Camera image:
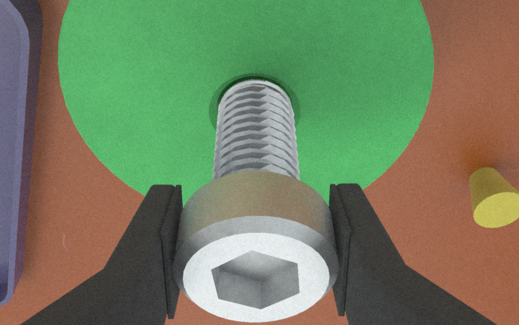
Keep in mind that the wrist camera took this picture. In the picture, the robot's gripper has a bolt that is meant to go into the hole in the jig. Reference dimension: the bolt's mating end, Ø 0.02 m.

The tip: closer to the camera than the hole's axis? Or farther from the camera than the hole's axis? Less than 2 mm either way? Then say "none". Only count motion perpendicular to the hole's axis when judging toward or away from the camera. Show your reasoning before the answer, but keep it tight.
Tip at [255, 109], hole at [254, 113]
Gap along the axis ≈ 2.8 mm
Pushed straight in, it lands at [255, 103]
Its miss has a component of 9.6 px closer to the camera
Scale that way ≈ 3.07 px/mm
Offset = 9.6 / 3.07 = 3.1 mm
Answer: Closer
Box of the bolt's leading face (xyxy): [221, 80, 289, 136]
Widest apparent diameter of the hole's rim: 77 px
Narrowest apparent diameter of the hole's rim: 63 px
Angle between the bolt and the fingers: 18°
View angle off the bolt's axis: 35°
